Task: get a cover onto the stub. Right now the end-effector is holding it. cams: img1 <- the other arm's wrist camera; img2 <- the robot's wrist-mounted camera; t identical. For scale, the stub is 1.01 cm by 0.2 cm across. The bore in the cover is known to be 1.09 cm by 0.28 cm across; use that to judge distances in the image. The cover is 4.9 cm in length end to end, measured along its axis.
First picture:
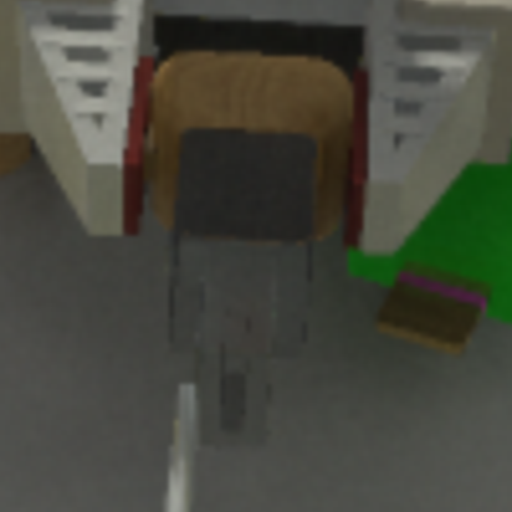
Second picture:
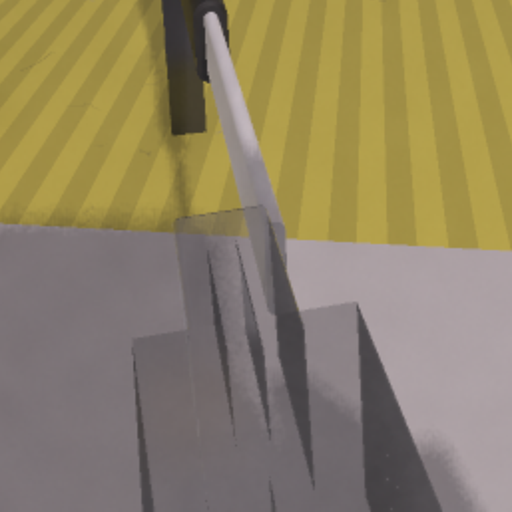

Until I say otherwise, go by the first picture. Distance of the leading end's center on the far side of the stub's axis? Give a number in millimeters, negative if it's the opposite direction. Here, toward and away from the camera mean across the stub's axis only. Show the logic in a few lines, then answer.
The first picture: leading end at (232, 402), stub at (188, 412)
The second picture: leading end at (226, 288), stub at (276, 269)
Let g be the gap along the axis, d the offset away from the first picture's camera, and s the offset to the right in the first picture
s ≈ 4.9 mm
In the first picture it looks 1.7 mm out along the axis: 0.76 g - 0.65 d + 0.01 s = 1.7
In the second picture it looks 0.4 mm out along the axis: 0.61 g + 0.78 d - 0.11 s = 0.4
Solving: g = 1.9 mm, d = -0.3 mm
Answer: -0.3
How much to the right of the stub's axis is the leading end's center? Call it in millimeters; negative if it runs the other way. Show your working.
Leading end at (232, 402), stub at (188, 412)
Gap along the axis ≈ 1.9 mm
Pushed straight on, it lands at (231, 414)
Its miss has a component of 43.5 px to the right
Scale that way ≈ 8.92 px/mm
Offset = 43.5 / 8.92 = 4.9 mm
Answer: 4.9
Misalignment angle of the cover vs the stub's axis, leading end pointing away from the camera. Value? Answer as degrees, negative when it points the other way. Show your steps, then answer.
Leading end at (232, 402)
30 mm back along its center line: (245, 217)
If it were straight, that would be at (247, 217)
The difference has a component of 0.4 px further from the camera
At about 5.86 px/mm, that's 0.4 / 5.86 = 0.1 mm
Its rear end leans asin(0.1 / 30) = 0° that way
Answer: 0
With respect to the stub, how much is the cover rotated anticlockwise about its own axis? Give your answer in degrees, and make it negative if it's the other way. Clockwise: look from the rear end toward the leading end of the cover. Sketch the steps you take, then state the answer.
Across its leading end, its midline runs from (195, 400) to (269, 404)
Matched to the stub, that would run from (195, 400) to (269, 403)
So it's rolled about 2° anticlockwise
Answer: 2
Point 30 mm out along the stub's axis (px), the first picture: (206, 226)
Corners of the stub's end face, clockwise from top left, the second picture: (263, 224), (285, 221), (288, 312), (267, 315)
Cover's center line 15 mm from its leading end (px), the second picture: (254, 417)
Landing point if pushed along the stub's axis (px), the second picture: (224, 275)
